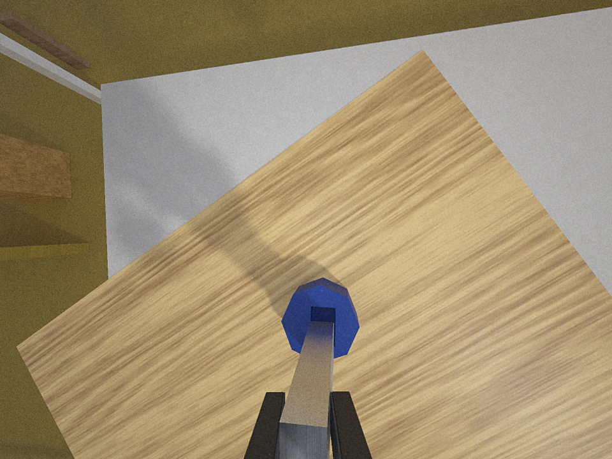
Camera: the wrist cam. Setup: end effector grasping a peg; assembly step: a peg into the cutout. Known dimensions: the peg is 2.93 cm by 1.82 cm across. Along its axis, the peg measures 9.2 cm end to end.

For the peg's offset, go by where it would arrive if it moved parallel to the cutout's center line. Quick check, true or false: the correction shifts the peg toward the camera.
True
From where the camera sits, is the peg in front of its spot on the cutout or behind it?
behind
